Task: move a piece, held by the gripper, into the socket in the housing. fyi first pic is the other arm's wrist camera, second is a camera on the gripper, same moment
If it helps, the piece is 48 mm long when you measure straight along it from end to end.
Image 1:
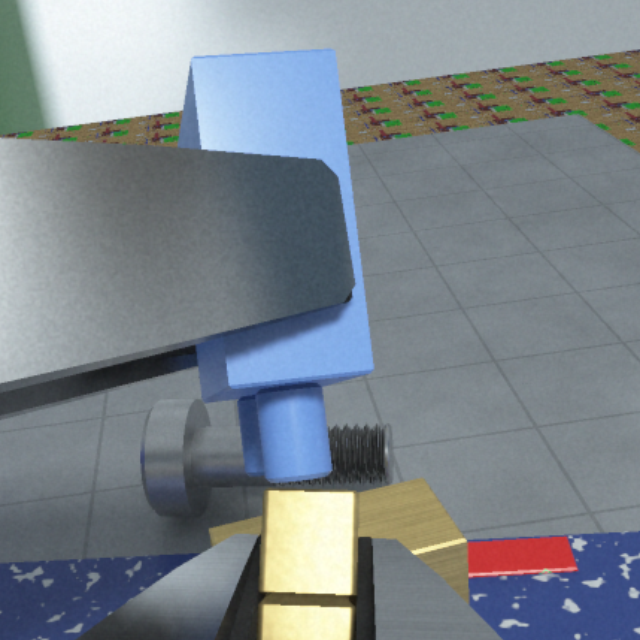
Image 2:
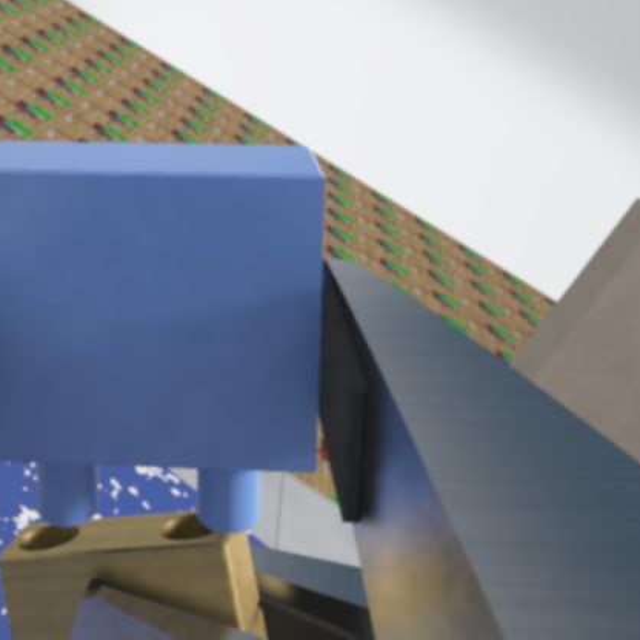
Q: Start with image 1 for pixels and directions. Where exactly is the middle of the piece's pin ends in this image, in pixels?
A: (285, 475)
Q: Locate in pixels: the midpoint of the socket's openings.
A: (315, 508)
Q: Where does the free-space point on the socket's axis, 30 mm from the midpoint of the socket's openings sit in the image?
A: (322, 300)
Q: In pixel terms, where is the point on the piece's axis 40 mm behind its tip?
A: (250, 174)
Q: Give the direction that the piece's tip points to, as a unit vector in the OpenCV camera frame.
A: [0.12, 0.99, -0.04]
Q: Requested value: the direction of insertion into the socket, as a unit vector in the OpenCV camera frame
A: [-0.04, 0.96, -0.27]
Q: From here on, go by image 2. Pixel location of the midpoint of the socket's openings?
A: (119, 531)
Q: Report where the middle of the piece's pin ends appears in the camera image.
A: (147, 515)
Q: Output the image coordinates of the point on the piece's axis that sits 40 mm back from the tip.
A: (148, 221)
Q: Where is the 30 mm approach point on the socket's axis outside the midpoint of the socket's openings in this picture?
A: (78, 314)
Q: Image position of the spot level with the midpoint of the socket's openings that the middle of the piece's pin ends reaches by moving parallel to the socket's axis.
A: (152, 540)
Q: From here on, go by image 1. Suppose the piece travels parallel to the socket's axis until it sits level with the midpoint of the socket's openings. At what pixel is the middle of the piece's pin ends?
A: (284, 501)
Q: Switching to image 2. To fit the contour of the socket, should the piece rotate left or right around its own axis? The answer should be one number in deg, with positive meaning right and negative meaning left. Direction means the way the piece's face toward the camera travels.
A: -12.2
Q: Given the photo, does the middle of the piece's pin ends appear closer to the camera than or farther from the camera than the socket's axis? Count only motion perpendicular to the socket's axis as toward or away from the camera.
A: closer
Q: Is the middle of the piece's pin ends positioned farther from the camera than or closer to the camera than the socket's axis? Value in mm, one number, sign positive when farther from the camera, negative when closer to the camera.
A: -5.7
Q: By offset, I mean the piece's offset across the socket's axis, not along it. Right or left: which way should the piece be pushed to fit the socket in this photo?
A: It should be pushed to the left.
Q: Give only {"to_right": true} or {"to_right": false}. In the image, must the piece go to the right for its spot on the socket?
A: {"to_right": false}
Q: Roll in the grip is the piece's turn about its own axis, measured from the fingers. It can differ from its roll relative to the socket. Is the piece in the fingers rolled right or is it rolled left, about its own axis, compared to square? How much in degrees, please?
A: 0.0°
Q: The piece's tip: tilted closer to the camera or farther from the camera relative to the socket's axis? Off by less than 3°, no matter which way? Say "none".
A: farther
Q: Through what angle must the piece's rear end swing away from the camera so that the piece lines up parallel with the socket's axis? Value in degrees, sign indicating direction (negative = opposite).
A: +12.8
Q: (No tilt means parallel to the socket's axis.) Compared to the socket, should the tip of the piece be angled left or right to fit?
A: Right.
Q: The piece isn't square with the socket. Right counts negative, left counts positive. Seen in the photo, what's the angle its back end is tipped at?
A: -9.9°
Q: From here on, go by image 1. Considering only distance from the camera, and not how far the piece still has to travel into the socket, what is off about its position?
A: It is too close to the camera
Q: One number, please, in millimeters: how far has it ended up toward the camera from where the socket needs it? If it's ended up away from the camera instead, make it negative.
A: +5.7 mm
